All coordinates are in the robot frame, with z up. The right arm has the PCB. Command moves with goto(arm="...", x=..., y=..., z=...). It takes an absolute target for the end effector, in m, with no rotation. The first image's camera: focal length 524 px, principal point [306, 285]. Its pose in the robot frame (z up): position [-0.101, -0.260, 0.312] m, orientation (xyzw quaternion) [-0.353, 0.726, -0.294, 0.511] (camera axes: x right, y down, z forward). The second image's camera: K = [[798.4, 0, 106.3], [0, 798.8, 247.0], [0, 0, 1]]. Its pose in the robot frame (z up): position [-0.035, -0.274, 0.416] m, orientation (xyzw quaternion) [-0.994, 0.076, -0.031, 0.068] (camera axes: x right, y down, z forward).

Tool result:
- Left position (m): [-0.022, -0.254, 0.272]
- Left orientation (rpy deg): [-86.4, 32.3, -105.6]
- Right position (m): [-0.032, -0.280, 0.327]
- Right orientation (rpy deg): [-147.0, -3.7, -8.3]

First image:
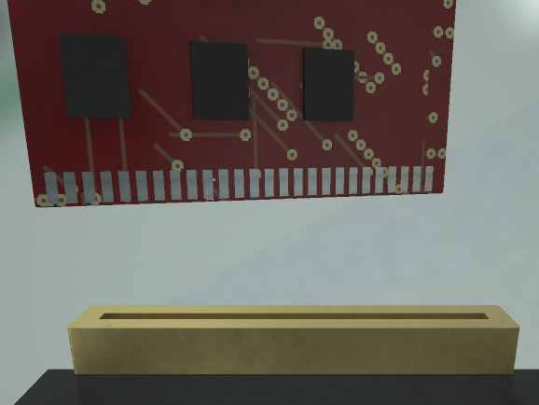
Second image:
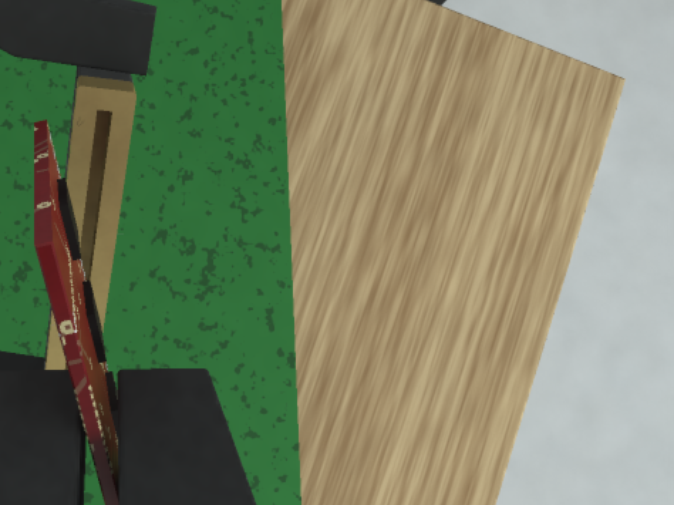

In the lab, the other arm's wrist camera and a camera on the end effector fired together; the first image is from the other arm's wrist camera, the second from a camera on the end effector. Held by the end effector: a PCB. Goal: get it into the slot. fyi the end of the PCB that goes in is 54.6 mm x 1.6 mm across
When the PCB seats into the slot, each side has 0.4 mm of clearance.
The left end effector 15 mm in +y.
goto(arm="left", x=-0.022, y=-0.239, z=0.272)

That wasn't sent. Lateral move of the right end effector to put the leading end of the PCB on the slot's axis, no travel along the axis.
goto(arm="right", x=-0.033, y=-0.283, z=0.325)

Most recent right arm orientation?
[-147.0, -3.7, -8.3]
